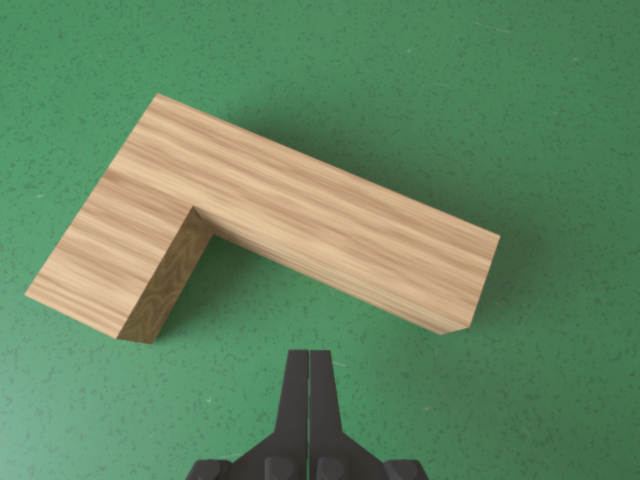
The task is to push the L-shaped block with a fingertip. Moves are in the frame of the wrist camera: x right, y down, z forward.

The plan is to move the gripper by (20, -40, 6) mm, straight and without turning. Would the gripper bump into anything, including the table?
Yes.
